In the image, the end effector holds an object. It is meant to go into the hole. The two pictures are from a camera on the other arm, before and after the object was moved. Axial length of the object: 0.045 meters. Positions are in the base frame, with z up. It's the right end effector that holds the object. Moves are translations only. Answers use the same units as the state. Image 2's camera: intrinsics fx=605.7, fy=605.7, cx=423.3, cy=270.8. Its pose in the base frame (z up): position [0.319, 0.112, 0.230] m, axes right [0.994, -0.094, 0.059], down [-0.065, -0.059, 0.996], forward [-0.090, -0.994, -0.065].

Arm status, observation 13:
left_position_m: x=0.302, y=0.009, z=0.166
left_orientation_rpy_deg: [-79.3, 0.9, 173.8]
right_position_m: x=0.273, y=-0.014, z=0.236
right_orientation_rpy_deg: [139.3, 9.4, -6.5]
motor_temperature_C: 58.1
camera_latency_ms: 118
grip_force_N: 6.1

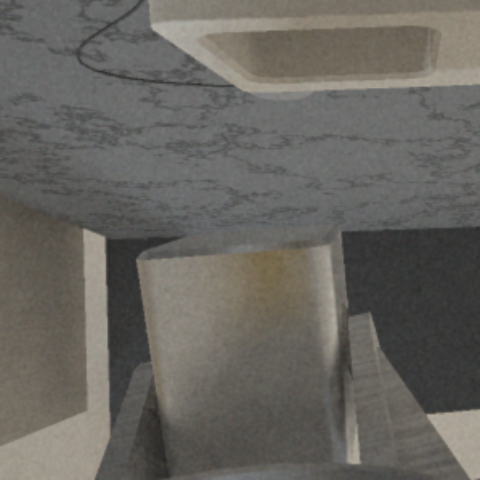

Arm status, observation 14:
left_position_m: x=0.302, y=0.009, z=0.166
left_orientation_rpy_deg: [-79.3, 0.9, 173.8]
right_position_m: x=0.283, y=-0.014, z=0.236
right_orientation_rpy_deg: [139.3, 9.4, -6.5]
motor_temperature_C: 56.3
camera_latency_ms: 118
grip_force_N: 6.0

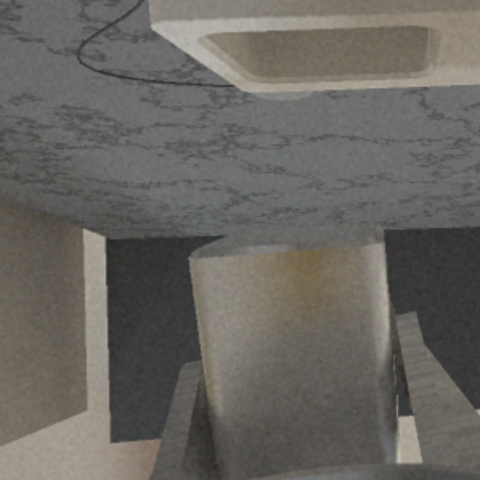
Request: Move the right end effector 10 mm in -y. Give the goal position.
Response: x=0.283, y=-0.024, z=0.236
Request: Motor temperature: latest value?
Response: 56.3 C
